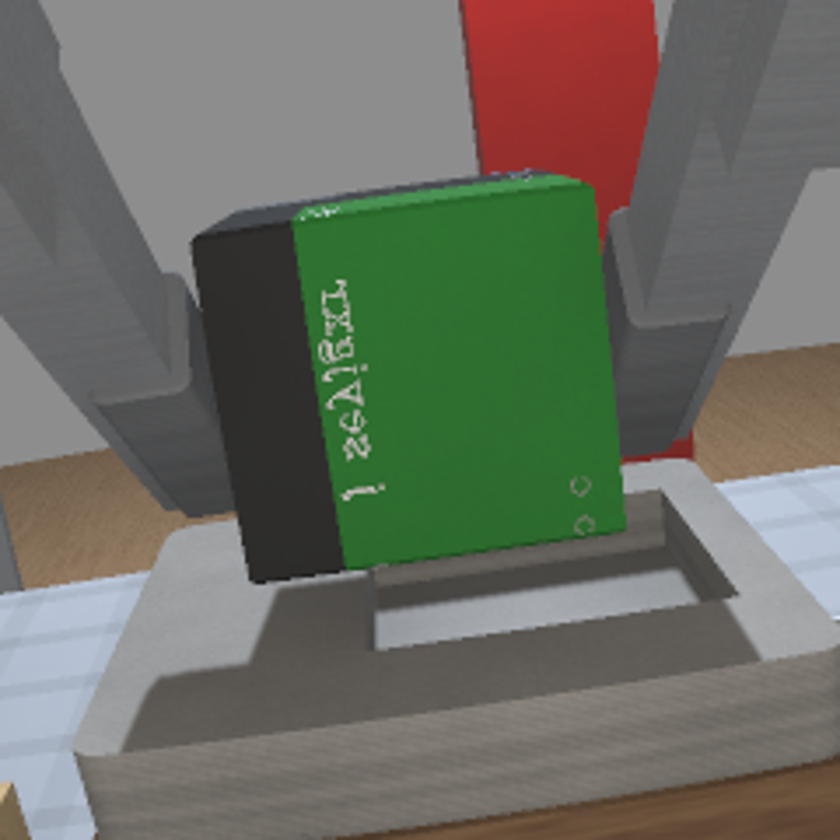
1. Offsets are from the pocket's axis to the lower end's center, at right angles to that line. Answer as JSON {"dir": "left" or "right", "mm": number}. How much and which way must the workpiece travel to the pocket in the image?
{"dir": "right", "mm": 12.1}
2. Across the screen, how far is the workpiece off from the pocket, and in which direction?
12.1 mm to the left
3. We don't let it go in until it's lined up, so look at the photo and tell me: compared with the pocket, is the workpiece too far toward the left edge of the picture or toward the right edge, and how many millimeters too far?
Toward the left edge, 12.1 mm
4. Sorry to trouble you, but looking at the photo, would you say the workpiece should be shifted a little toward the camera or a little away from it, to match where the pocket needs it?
away
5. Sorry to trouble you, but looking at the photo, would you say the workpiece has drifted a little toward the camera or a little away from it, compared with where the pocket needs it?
toward
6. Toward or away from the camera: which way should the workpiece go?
Away from the camera
